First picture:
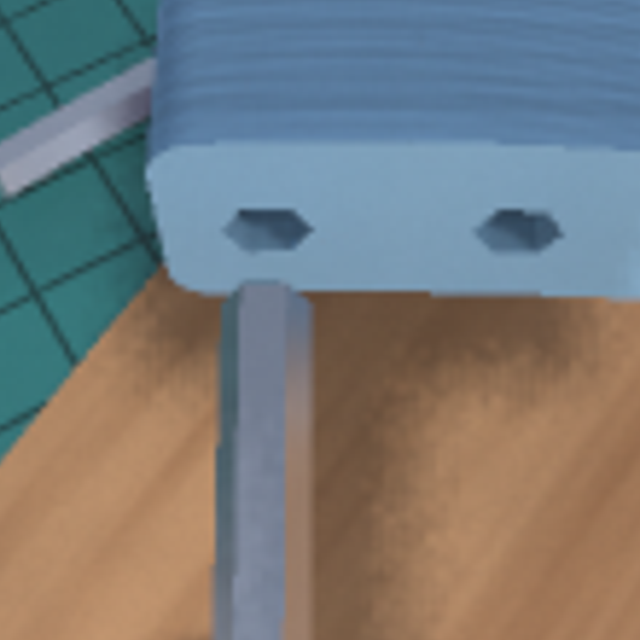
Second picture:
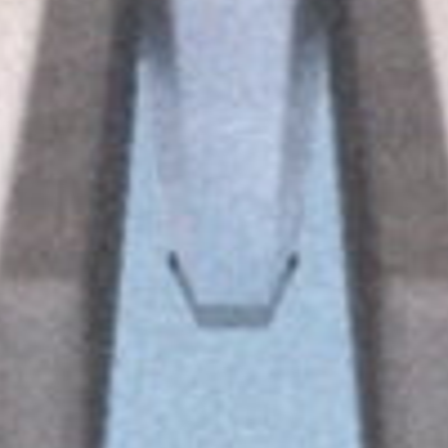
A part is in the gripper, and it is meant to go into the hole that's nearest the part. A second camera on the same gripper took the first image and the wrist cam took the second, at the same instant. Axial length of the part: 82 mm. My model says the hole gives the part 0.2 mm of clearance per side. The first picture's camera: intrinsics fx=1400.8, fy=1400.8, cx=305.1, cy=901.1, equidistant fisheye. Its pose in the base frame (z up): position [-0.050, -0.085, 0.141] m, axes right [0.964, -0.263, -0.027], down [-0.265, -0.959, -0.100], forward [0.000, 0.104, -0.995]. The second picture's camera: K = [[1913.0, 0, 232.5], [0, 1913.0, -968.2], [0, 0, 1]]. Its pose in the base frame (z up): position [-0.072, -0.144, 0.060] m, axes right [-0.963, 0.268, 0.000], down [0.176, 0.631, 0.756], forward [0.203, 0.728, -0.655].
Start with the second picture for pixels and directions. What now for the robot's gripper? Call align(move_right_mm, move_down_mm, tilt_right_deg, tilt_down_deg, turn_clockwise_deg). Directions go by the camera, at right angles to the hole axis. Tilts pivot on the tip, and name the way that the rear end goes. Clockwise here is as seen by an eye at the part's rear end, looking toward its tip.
align(0.0, 0.0, 0, 0, 0)
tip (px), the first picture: [265, 298]
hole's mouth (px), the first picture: [267, 230]
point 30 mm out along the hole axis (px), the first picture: [261, 568]
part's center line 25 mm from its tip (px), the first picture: [261, 590]
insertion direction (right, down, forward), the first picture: [0.00, -0.99, 0.10]
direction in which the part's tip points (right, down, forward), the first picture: [0.00, -1.00, 0.10]
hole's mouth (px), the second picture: [233, 259]
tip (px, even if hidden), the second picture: [233, 238]
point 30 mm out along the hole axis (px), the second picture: [233, 145]
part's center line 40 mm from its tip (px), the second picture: [233, 48]
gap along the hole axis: 6.7 mm
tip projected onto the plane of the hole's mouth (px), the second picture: [233, 259]
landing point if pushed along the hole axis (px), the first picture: [267, 230]
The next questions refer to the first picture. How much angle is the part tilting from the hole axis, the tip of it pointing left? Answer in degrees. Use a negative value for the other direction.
0
